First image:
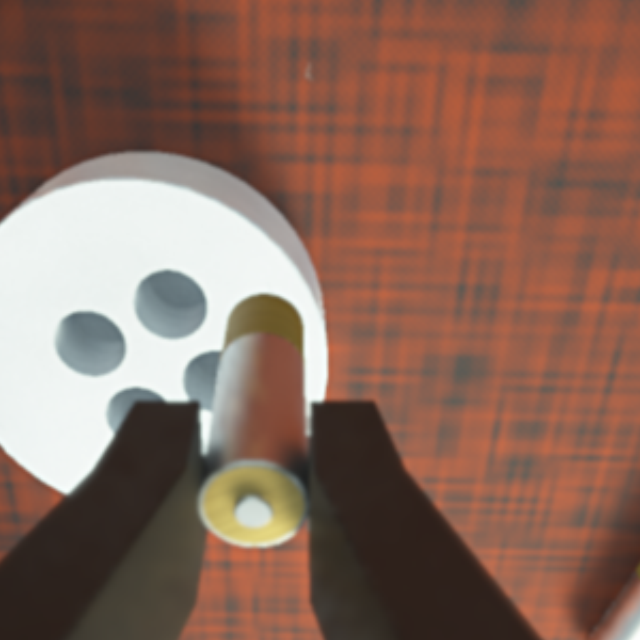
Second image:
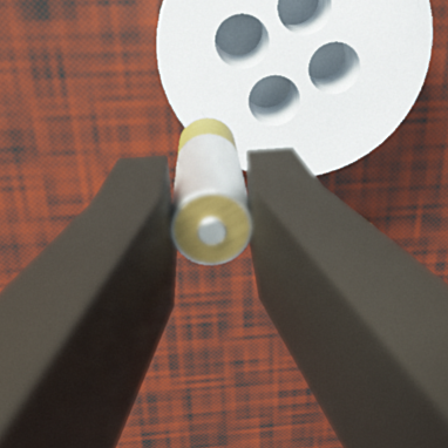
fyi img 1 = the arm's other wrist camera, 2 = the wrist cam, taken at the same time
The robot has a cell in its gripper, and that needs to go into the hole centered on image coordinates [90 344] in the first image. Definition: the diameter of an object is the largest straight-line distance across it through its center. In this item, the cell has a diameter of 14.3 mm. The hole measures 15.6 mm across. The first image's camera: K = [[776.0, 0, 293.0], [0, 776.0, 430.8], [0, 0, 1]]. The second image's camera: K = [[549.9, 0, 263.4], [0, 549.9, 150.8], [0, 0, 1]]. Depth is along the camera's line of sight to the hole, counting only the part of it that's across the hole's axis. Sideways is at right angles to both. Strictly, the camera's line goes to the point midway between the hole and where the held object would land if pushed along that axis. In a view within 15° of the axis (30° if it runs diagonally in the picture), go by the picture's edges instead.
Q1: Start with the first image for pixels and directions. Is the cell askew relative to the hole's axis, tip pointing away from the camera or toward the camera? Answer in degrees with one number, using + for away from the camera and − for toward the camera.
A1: -3
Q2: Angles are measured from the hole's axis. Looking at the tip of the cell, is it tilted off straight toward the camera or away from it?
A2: Toward
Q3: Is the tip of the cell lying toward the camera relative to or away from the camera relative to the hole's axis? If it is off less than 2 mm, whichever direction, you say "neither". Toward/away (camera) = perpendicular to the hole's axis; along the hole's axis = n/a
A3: Toward
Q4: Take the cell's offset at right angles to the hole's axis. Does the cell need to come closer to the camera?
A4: No.
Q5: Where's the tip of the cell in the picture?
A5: x=265, y=328
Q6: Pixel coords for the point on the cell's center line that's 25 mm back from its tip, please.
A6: x=260, y=402
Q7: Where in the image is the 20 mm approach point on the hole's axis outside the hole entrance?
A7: x=66, y=388
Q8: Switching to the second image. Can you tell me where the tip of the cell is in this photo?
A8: x=207, y=143
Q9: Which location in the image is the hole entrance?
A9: x=334, y=68
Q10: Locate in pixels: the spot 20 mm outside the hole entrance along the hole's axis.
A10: x=352, y=85
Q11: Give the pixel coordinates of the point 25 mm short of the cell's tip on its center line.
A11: x=209, y=178
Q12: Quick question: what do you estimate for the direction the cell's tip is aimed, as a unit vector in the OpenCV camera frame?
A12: [-0.11, -0.31, 0.95]
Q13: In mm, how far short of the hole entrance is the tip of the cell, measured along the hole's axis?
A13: 21.3 mm
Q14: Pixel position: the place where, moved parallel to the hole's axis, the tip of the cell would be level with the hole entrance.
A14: x=206, y=118
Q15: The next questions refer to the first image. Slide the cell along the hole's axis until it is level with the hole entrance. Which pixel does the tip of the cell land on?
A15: x=268, y=286
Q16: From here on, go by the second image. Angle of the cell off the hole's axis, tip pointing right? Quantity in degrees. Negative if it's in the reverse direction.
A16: -1
